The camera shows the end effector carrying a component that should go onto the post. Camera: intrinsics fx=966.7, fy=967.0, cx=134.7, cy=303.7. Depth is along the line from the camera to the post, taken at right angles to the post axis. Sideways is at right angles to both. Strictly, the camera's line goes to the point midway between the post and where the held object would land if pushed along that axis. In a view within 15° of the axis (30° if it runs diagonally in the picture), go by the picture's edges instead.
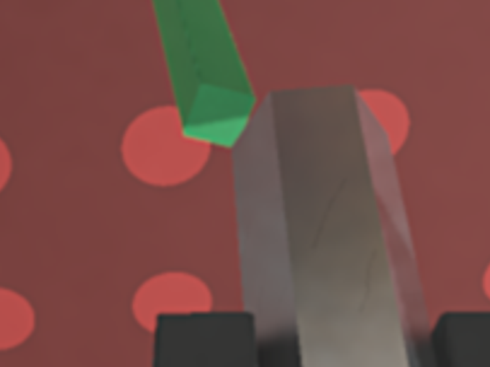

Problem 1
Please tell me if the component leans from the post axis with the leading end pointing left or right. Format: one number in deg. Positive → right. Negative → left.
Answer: 10

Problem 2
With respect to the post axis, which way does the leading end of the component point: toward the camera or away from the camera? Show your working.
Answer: Leading end at [308, 137]
20 mm back along its center line: [332, 297]
If it were straight, that would be at [360, 253]
The difference has a component of 37.3 px away from the camera
At about 9.14 px/mm, that's 37.3 / 9.14 = 4.1 mm
Its rear end leans asin(4.1 / 20) = 12° that way, so its leading end points toward the camera
Answer: Toward

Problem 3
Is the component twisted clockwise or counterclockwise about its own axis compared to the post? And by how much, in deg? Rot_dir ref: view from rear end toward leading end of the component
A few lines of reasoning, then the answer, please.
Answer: Across its leading end, its midline runs from [249, 117] to [365, 157]
Matched to the post, that would run from [246, 122] to [369, 152]
So it's rolled about 7° clockwise
Answer: 7 degrees clockwise

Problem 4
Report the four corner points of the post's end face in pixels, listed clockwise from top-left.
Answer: [200, 82], [256, 96], [236, 148], [182, 135]

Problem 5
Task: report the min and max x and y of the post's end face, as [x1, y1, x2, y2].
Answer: [182, 82, 256, 148]

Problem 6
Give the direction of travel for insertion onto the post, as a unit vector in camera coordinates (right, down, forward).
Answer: [-0.07, -0.61, 0.79]

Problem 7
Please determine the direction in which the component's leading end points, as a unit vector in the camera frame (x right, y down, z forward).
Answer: [0.01, -0.79, 0.61]

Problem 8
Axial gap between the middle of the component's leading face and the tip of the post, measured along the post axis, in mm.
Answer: 9.8 mm

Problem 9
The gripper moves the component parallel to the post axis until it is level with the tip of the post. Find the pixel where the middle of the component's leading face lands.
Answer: [289, 94]
